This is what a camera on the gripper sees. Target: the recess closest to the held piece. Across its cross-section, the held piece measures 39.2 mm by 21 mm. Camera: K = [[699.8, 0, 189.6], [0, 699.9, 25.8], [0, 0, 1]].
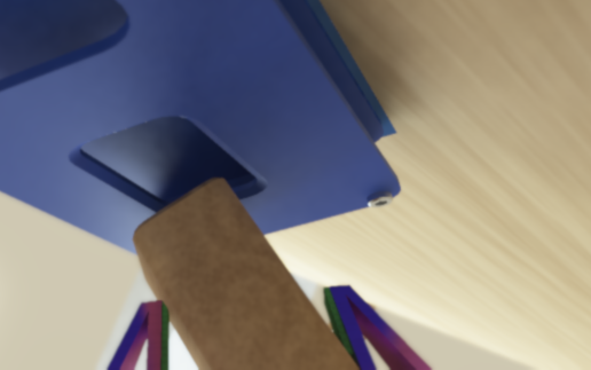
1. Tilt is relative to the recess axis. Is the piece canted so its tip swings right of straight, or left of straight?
Left

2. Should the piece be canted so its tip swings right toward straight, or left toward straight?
Right

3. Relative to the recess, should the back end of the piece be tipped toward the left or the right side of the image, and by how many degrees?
Toward the left side, 26 degrees

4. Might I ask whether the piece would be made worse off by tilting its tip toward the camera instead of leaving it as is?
Yes

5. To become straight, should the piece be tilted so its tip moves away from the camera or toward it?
It should be tilted so its tip moves away from the camera.

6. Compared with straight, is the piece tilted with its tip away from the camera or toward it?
It's tilted with its tip toward the camera.

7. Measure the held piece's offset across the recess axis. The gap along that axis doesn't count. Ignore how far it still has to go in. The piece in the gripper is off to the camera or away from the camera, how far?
Away from the camera, 18 mm.
